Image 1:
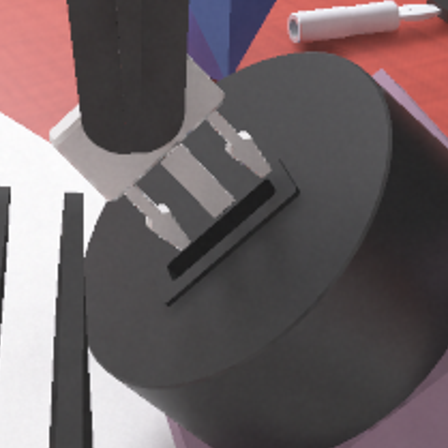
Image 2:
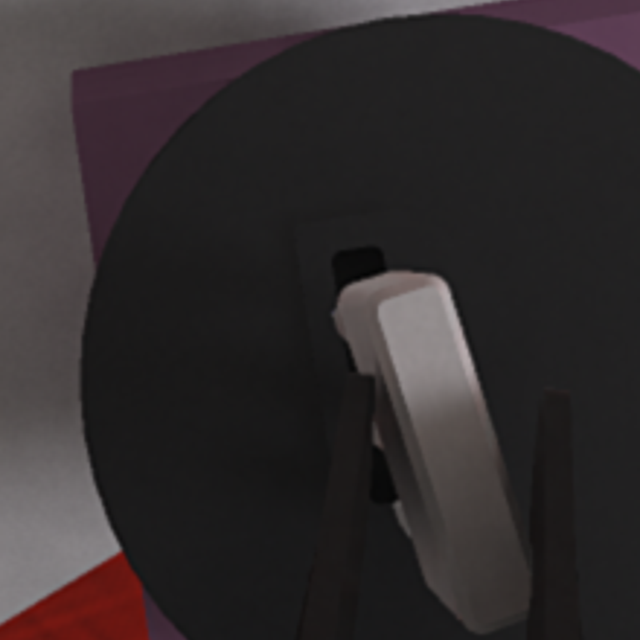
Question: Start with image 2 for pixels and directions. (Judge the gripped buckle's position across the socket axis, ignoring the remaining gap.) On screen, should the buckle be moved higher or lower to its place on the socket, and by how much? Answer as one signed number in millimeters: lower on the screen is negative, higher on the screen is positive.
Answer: +4 mm
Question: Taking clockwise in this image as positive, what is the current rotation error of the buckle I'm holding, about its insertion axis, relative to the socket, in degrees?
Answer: -9°
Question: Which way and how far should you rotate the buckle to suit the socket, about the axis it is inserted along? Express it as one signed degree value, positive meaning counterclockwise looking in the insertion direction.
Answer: -9°
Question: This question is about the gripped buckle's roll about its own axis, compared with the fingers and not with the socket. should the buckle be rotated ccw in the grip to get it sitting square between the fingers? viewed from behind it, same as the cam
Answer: no
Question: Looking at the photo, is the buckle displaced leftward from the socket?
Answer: No
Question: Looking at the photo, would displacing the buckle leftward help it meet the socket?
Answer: Yes
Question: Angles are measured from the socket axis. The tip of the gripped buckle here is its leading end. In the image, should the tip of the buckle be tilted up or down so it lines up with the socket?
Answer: down
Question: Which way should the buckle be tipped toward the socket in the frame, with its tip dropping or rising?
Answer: dropping
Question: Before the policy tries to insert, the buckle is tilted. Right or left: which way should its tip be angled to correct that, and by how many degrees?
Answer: Right, 9 degrees
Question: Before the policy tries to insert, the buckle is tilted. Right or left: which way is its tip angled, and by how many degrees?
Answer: Left, 9 degrees
